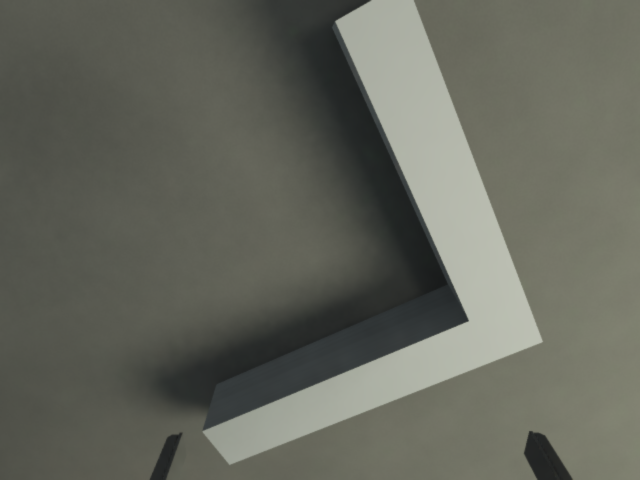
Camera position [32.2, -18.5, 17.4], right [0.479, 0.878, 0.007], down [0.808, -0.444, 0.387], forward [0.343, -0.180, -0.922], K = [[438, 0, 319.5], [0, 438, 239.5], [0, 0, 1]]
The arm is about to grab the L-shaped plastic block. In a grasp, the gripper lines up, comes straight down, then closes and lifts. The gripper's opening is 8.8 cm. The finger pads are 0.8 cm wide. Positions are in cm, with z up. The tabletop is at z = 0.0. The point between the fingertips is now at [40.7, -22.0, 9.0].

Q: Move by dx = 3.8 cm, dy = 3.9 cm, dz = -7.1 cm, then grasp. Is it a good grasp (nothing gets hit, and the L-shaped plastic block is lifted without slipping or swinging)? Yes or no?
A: Yes
